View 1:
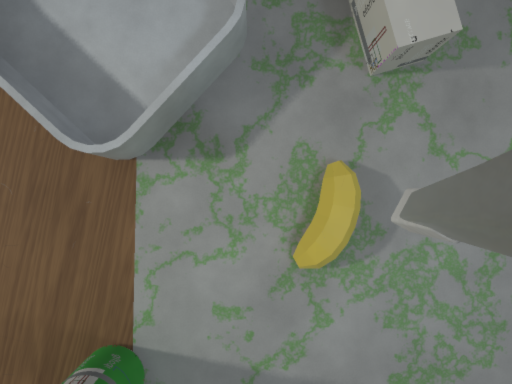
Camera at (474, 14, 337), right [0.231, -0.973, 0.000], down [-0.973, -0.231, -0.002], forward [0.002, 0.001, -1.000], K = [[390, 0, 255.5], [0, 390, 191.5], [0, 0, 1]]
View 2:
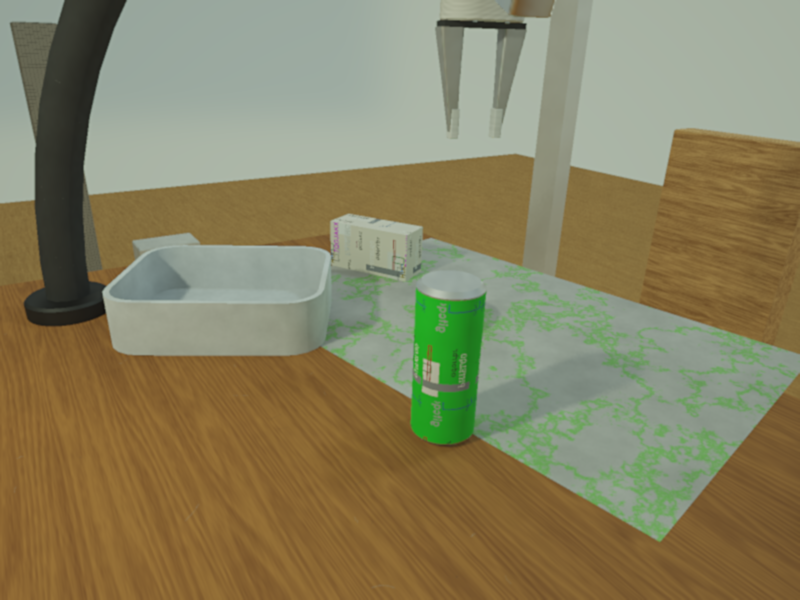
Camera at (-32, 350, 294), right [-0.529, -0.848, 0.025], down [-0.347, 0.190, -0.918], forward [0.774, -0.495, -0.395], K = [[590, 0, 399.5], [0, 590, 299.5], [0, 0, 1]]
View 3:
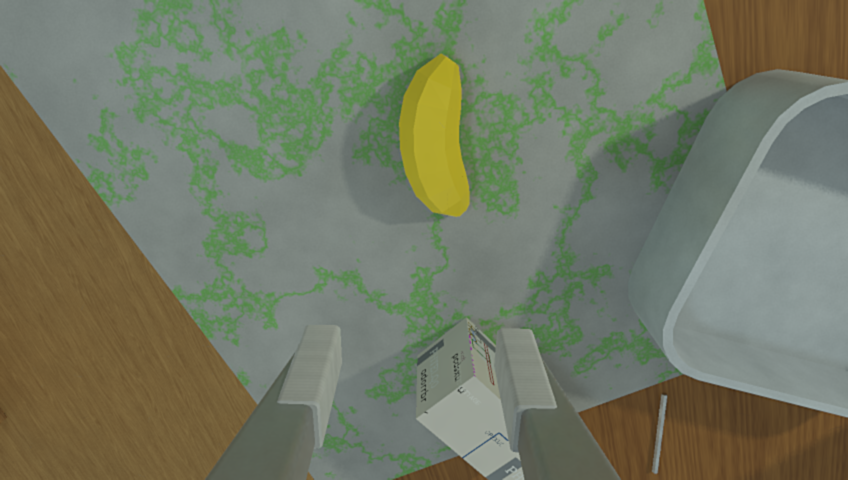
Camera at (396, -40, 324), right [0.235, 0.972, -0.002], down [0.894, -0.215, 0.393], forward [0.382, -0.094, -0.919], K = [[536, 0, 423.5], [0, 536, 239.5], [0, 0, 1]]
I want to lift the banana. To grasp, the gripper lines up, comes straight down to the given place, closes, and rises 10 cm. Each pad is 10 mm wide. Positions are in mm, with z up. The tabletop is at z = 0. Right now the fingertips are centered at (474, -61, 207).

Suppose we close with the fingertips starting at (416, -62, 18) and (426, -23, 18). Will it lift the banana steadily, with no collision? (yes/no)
no
